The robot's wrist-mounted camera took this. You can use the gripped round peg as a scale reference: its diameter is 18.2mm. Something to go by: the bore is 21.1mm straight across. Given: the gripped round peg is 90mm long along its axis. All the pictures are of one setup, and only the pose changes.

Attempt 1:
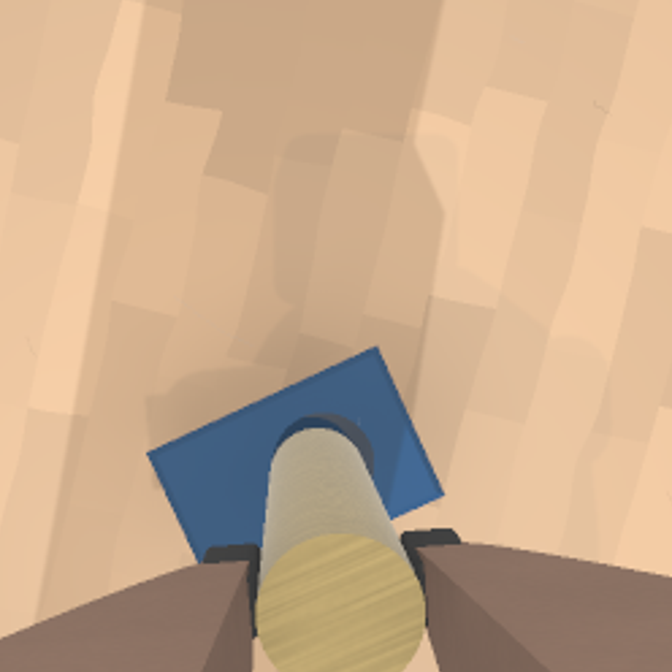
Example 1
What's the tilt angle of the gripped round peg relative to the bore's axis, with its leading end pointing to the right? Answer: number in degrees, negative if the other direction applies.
2
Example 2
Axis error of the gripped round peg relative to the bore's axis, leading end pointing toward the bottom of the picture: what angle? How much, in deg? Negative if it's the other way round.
-7
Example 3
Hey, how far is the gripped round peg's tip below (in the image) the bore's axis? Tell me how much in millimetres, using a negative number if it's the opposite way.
1.8

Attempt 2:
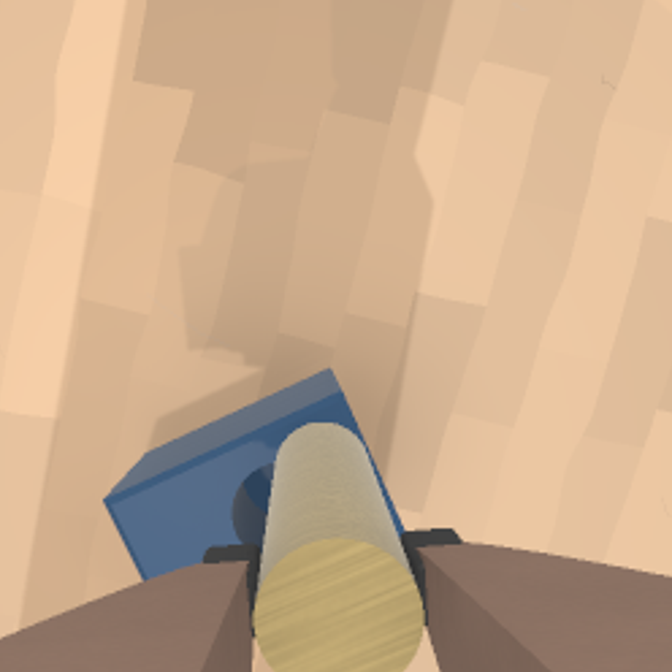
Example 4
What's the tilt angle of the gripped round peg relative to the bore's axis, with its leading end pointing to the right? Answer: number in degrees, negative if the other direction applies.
0
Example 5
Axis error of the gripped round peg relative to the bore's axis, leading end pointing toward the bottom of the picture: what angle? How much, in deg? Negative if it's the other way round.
-1
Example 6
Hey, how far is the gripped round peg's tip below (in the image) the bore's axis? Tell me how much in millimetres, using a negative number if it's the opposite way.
-9.7

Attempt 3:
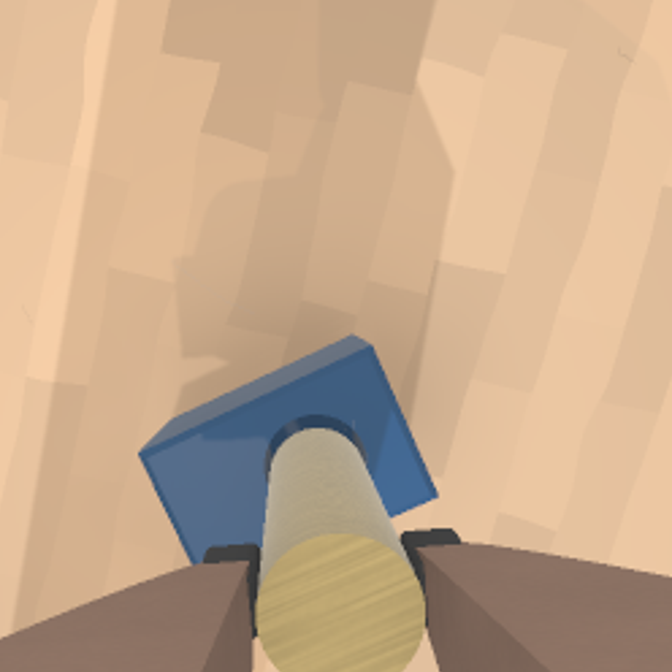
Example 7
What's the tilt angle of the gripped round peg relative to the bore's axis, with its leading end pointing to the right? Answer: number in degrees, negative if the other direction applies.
0
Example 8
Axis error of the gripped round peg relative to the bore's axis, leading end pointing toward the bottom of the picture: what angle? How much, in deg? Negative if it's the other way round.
0
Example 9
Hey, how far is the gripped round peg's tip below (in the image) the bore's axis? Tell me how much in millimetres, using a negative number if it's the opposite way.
0.0

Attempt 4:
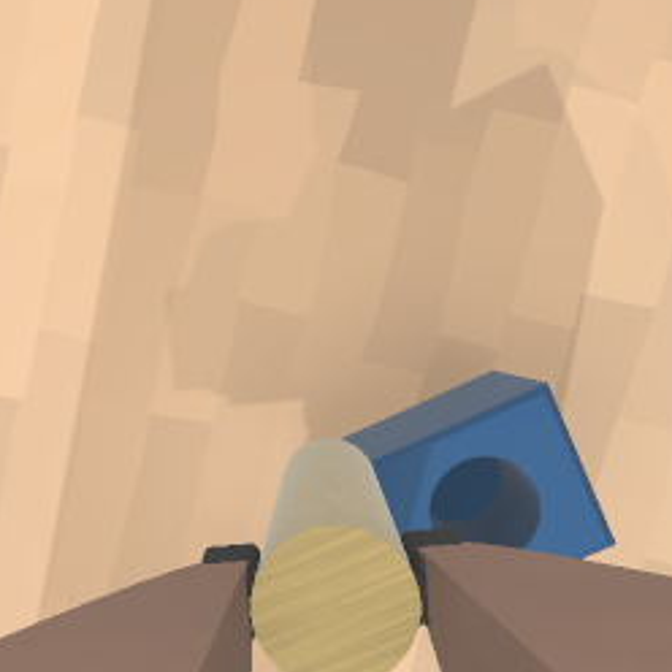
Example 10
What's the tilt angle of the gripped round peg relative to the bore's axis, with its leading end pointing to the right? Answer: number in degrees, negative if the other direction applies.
0
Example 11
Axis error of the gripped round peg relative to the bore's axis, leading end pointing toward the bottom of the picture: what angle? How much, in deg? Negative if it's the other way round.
0
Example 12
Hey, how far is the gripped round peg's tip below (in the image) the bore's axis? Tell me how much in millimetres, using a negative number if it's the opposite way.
-4.7

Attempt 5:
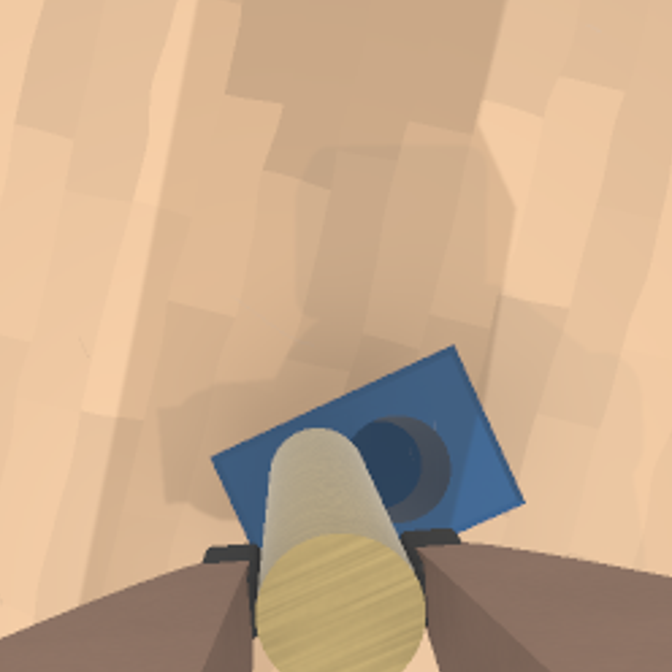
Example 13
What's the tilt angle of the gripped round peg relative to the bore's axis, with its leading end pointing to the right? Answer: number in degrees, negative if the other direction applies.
0
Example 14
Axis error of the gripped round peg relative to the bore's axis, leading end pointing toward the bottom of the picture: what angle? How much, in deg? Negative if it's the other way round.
-8
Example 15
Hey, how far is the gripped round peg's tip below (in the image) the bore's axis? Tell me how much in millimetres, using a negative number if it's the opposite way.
1.0
